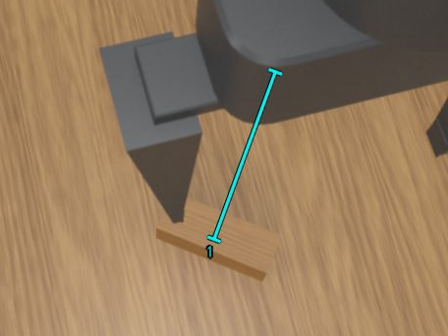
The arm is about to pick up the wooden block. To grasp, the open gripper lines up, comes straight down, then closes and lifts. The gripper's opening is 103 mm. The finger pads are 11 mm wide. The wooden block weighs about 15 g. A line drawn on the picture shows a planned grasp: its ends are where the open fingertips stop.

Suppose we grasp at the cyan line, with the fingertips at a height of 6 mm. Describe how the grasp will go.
A finger hits the wooden block on the way in.
